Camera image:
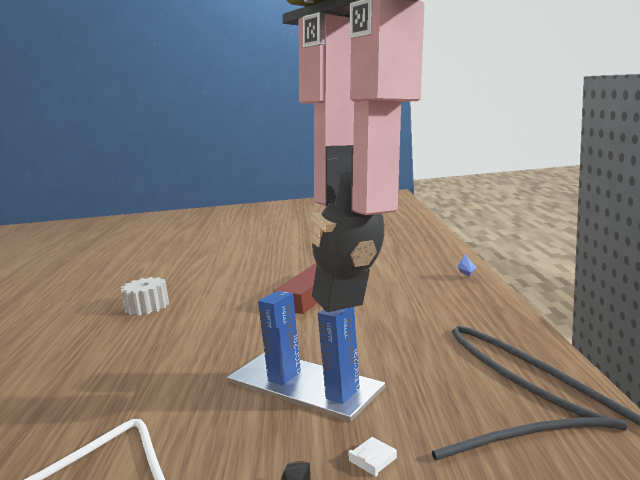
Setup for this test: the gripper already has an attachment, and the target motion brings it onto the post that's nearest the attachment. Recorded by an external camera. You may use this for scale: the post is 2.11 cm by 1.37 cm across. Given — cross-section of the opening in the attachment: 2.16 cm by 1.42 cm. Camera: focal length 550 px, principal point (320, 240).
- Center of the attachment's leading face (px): (337, 300)
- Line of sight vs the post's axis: 67°

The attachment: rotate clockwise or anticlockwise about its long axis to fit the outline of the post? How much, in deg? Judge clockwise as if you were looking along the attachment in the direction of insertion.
Anticlockwise, 24°

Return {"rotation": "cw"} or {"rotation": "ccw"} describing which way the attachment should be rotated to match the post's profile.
{"rotation": "ccw"}
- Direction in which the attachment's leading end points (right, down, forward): [-0.14, 0.89, 0.43]
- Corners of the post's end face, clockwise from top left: (317, 313), (336, 301), (353, 304), (335, 316)

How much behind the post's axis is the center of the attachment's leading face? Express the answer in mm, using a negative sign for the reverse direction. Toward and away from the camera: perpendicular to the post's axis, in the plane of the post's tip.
-7.6
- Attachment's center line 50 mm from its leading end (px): (350, 227)
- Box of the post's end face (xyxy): [317, 301, 353, 316]
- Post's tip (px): (335, 308)

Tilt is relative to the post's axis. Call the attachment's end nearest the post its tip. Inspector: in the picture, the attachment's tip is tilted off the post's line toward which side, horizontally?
Left
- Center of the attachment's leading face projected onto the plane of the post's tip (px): (338, 313)

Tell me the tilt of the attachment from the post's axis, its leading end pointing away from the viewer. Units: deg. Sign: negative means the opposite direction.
10

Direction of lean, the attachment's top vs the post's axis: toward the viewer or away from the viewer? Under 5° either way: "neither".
Toward
